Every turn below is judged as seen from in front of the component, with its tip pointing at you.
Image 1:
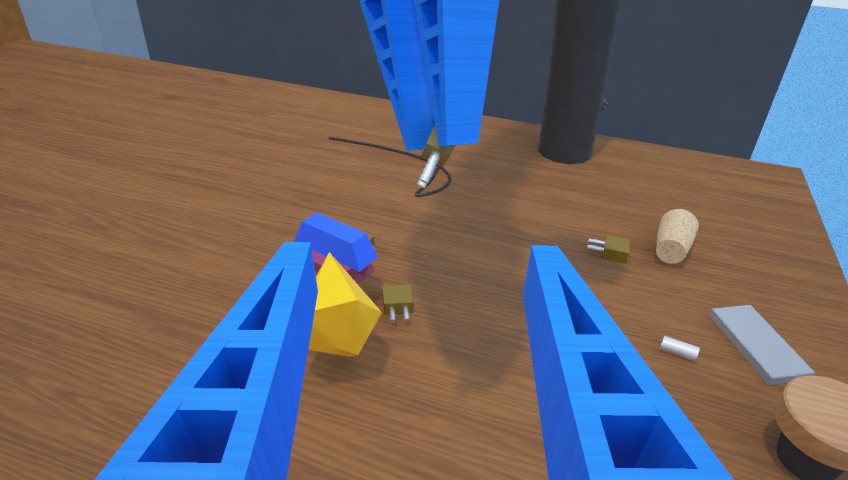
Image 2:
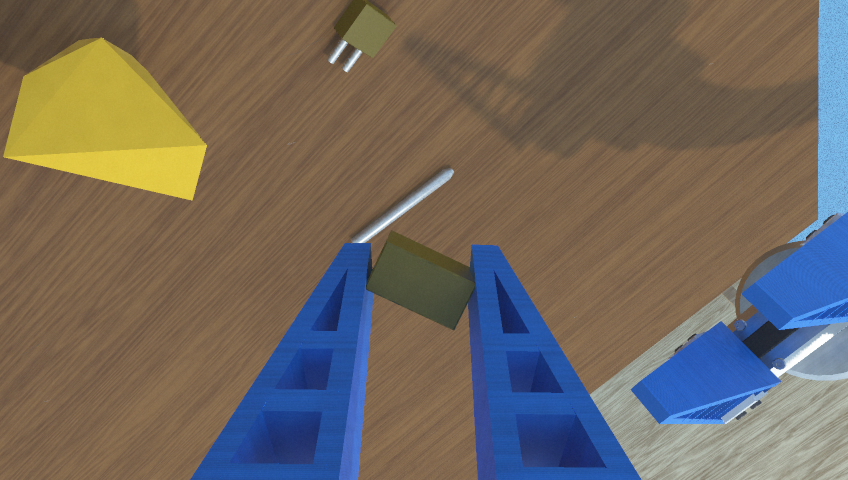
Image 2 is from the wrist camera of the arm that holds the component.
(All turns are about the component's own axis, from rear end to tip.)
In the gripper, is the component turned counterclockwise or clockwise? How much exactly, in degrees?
25 degrees counterclockwise

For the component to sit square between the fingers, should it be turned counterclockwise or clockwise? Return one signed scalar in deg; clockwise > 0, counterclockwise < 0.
+25
